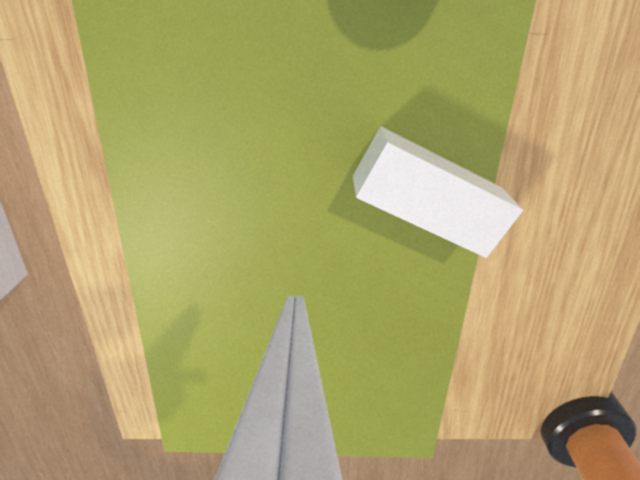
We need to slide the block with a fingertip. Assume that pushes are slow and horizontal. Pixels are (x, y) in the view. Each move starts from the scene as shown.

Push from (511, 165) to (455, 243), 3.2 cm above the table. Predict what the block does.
It slides, and turns clockwise by about 45° (seen from above).

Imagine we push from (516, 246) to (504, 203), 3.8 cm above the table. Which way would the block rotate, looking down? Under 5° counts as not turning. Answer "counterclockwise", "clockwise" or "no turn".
counterclockwise

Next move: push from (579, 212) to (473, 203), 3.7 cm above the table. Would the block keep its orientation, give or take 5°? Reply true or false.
true

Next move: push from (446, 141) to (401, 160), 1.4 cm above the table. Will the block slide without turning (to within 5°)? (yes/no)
no

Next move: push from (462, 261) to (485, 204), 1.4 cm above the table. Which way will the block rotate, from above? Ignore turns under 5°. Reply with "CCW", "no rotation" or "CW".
CCW

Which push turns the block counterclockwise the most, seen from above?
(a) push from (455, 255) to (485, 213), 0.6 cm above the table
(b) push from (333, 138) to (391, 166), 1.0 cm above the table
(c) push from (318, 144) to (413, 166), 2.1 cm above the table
(a)
